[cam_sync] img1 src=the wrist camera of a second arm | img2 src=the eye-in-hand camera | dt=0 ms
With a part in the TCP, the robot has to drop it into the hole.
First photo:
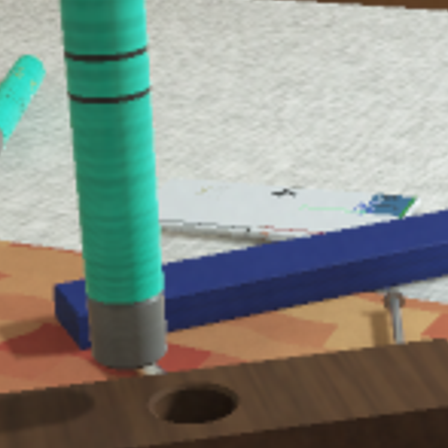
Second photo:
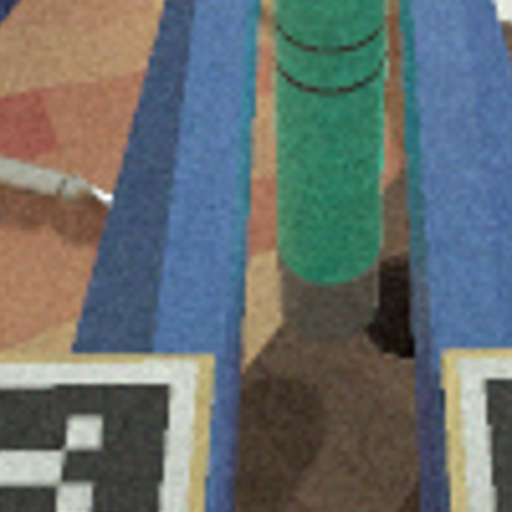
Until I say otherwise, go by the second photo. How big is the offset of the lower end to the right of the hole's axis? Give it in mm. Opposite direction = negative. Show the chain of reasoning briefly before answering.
Lower end at [328, 301], hole at [410, 306]
Gap along the axis ≈ 7.2 mm
Pushed straight in, it lands at [328, 335]
Its miss has a component of 81.4 px left
Scale that way ≈ 7.32 px/mm
Offset = 81.4 / 7.32 = 11.1 mm
Final answer: -11.1

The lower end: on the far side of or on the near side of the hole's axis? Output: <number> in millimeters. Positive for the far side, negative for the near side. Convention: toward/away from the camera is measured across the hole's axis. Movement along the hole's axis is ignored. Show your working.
The second photo: lower end at [328, 301], hole at [410, 306]
The first photo: lower end at [129, 356], hole at [193, 402]
Let g be the gap along the axis, d the offset away from the second photo's camera, and s the offset to the right in the second photo
s ≈ -11.1 mm
In the second photo it looks 0.0 mm out along the axis: 0.57 g + 0.82 d + 0.03 s = 0.0
In the first photo it looks 8.8 mm out along the axis: 0.89 g + 0.3 d - 0.34 s = 8.8
Solving: g = 7.2 mm, d = -4.6 mm
Final answer: -4.6
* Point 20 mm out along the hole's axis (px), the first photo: [187, 297]
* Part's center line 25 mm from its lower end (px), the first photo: [119, 222]
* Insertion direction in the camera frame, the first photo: [0.06, 0.87, 0.49]
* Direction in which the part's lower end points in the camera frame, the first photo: [0.06, 0.87, 0.49]
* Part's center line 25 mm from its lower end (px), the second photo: [329, 174]
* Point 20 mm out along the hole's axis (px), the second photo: [414, 209]
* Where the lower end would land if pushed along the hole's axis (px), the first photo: [132, 392]

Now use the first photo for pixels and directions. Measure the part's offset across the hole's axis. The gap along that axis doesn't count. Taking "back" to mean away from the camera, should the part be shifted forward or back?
forward

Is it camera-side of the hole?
No.
